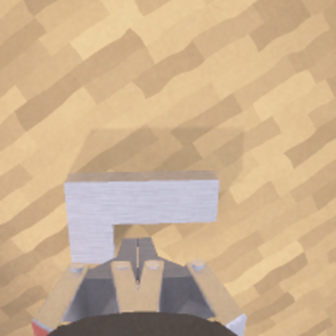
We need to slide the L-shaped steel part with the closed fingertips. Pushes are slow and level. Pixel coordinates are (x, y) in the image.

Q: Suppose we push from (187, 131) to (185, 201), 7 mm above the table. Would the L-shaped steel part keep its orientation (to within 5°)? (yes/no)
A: no
